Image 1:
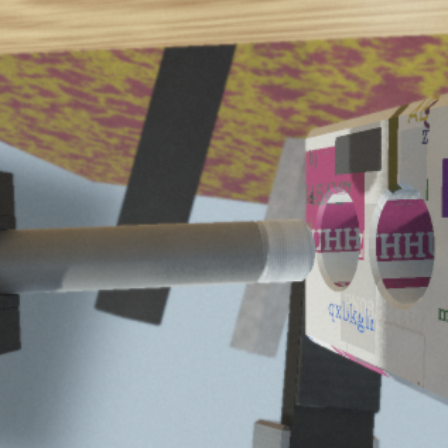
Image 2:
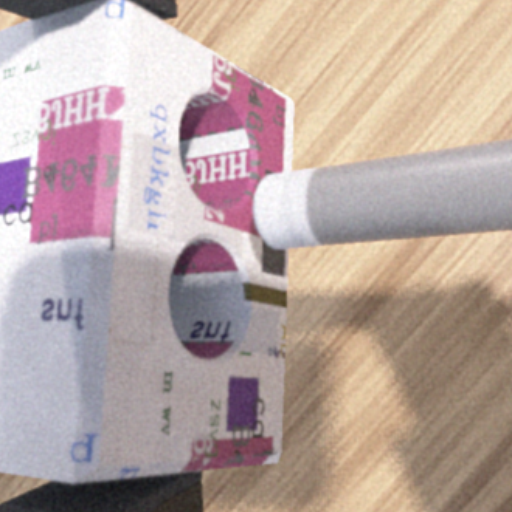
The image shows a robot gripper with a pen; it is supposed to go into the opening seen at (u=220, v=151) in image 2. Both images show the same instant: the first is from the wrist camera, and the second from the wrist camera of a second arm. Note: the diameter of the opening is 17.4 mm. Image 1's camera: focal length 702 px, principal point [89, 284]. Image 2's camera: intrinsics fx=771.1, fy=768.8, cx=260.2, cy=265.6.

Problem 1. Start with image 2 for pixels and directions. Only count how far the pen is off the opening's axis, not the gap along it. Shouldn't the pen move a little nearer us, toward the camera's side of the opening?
No
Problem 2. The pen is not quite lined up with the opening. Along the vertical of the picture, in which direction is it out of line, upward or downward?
Downward
